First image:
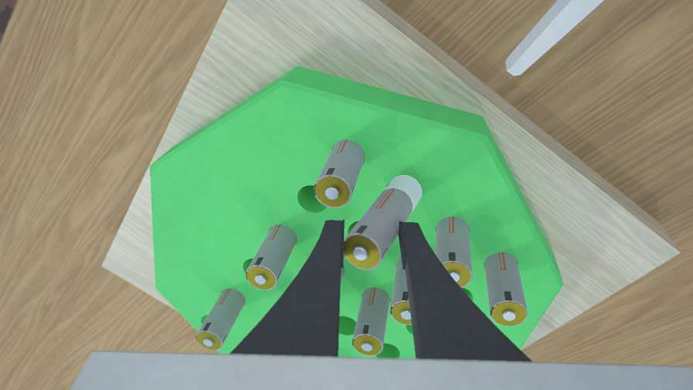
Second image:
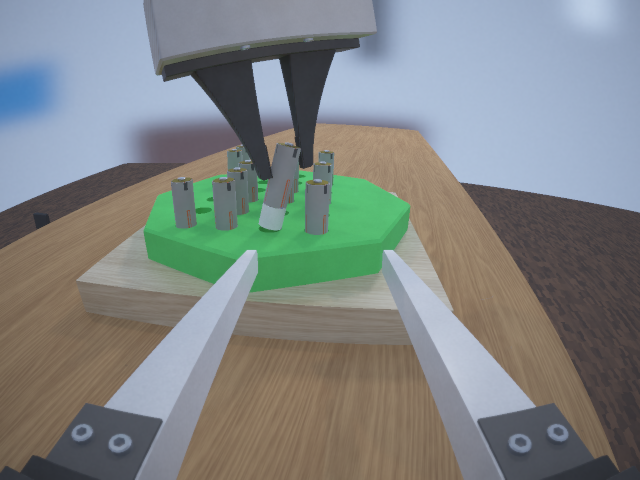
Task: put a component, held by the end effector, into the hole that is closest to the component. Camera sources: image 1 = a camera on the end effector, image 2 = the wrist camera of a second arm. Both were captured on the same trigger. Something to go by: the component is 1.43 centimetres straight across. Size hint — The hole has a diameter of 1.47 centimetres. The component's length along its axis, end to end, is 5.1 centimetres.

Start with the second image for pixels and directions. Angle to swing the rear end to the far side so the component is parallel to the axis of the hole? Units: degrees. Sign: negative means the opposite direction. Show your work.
If it were straight, the component would be seen about 69° from end-on
It's seen about 71° from end-on
Its rear end leans 71 - 69 = 2° to the far side, so its tip points to the near side
=> -2

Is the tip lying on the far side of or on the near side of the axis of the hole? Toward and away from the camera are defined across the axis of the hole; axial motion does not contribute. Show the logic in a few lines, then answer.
The second image: tip at [270, 226], hole at [270, 228]
The first image: tip at [405, 190], hole at [401, 193]
Let g be the gap along the axis, d the offset away from the second image's camera, and s the offset to the right in the second image
s ≈ -0.2 mm
In the second image it looks 1.2 mm out along the axis: 0.93 g + 0.37 d = 1.2
In the first image it looks -1.9 mm out along the axis: 0.52 g + 0.81 d - 0.27 s = -1.9
Solving: g = 3.0 mm, d = -4.4 mm
=> near side

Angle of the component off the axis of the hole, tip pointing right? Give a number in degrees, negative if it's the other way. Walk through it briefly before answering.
Tip at [270, 226]
50 mm back along its center line: [289, 145]
If it were straight, that would be at [268, 143]
The difference has a component of 20.6 px right
At about 1.76 px/mm, that's 20.6 / 1.76 = 11.7 mm
Its rear end leans asin(11.7 / 50) = 14° that way, so its tip points left
=> -14

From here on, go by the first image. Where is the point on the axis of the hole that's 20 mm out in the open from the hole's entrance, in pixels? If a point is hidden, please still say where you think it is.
[397, 219]

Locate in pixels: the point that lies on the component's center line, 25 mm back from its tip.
[386, 217]

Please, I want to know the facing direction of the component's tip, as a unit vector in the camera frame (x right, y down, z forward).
[0.40, -0.42, 0.81]

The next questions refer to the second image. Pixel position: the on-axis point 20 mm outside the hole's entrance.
[269, 197]

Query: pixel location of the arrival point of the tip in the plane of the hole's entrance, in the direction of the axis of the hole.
[270, 230]

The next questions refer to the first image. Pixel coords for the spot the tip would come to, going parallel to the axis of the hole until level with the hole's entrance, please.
[406, 186]

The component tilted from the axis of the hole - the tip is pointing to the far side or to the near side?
far side

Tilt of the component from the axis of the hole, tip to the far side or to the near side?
far side

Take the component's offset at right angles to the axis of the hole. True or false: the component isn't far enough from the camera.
True

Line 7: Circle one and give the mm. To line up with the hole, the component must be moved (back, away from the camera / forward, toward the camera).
Back, away from the camera, 4.1 mm
